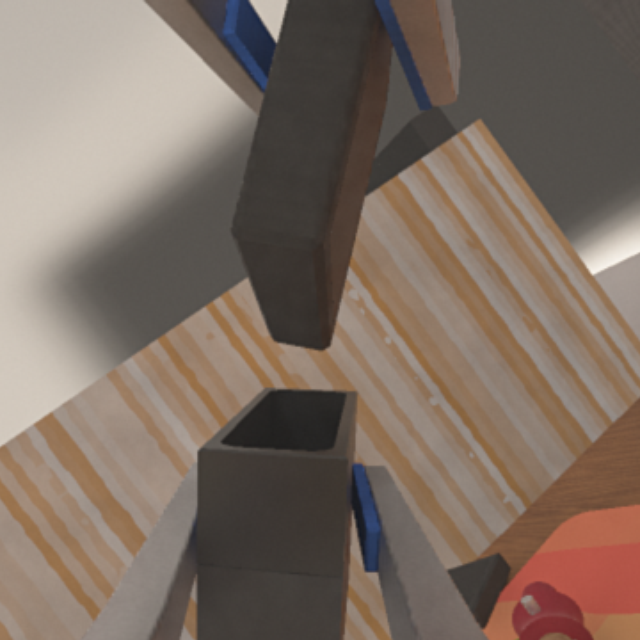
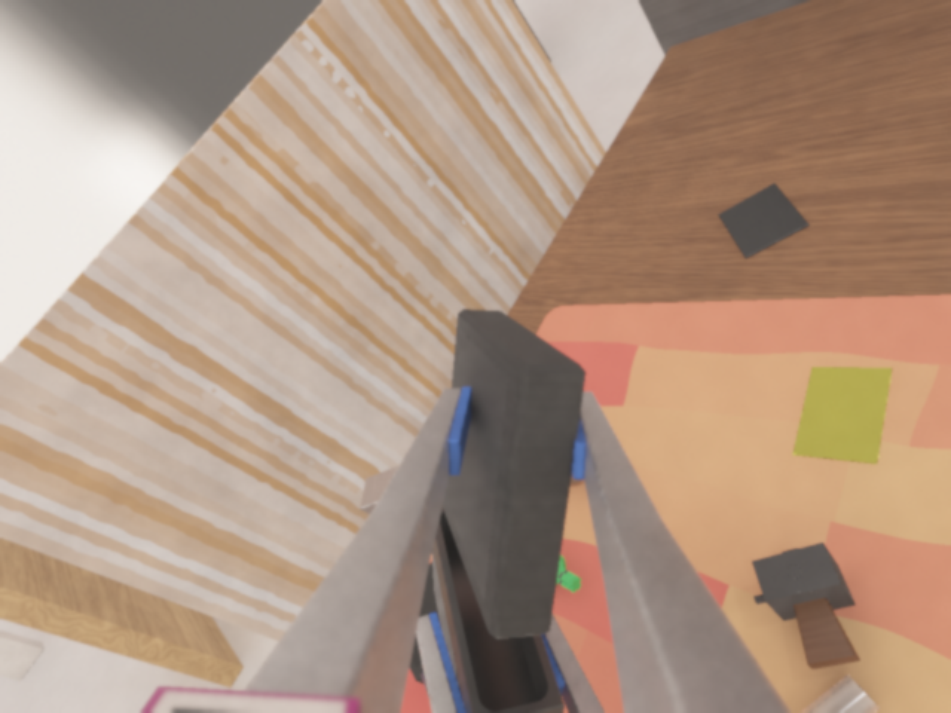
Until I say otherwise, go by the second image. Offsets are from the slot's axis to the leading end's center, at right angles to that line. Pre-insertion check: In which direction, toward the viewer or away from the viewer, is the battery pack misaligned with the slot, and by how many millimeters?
Toward the viewer, 4.5 mm
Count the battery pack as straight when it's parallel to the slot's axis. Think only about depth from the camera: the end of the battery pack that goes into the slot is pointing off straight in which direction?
Toward the camera
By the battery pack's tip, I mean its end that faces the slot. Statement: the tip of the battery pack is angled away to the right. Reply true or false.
false
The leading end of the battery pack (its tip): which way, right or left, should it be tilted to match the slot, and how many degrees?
Right, 4°
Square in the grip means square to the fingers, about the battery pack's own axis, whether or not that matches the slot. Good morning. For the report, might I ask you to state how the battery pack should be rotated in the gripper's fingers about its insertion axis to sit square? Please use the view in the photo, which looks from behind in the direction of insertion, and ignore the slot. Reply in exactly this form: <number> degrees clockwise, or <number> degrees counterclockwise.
18 degrees clockwise
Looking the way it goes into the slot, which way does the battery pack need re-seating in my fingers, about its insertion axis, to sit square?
Clockwise
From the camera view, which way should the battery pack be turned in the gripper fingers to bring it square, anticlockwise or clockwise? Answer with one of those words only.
clockwise
